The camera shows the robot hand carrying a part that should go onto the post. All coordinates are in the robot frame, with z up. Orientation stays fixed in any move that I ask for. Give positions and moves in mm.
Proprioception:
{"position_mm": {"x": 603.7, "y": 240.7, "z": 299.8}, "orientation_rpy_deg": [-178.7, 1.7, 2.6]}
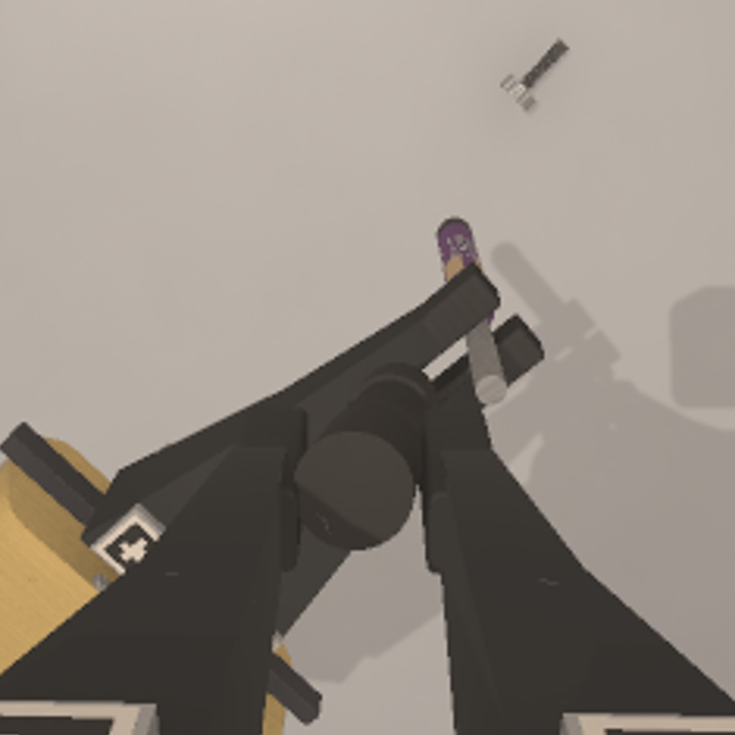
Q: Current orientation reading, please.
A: [-178.7, 1.7, 2.6]
